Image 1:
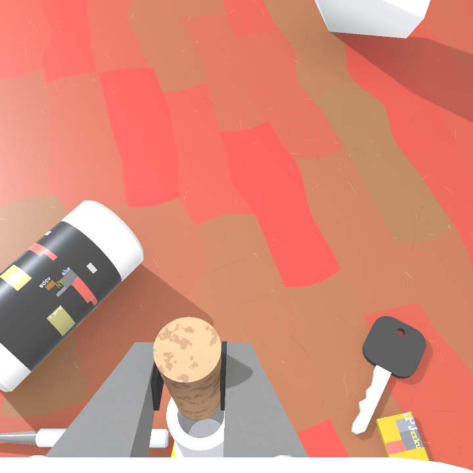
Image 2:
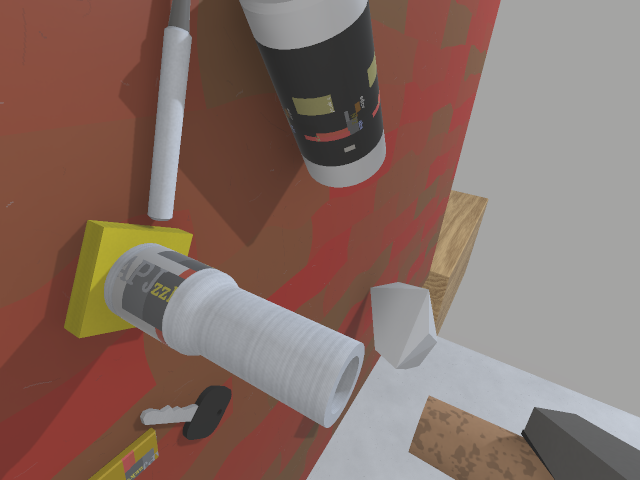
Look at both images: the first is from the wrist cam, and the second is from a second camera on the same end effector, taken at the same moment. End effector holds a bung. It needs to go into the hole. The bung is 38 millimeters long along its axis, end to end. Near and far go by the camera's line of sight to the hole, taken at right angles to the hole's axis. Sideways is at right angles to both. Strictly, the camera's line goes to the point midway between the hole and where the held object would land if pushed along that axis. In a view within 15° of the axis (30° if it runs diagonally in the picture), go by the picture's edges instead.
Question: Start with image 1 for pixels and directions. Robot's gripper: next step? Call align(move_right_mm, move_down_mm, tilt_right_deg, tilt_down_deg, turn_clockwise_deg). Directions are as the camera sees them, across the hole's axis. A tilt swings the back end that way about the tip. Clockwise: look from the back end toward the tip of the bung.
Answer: align(-0.3, 0.1, 0, 0, 0)
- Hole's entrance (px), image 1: (200,413)
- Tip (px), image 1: (198,397)
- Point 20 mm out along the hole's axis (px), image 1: (196,395)
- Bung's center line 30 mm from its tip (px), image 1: (190,361)
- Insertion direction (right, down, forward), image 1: [0.00, 0.53, 0.85]
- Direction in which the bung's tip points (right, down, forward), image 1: [0.00, 0.53, 0.85]
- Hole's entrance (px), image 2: (345,384)
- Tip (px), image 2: (419,423)
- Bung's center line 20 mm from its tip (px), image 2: (518,474)
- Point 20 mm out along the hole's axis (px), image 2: (428,426)
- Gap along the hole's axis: 17.9 mm
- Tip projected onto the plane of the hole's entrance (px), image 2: (345,385)
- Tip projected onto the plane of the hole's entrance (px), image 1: (202,413)

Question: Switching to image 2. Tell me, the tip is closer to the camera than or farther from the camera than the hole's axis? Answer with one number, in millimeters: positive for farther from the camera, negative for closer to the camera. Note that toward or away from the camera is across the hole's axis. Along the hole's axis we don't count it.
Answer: 0.3
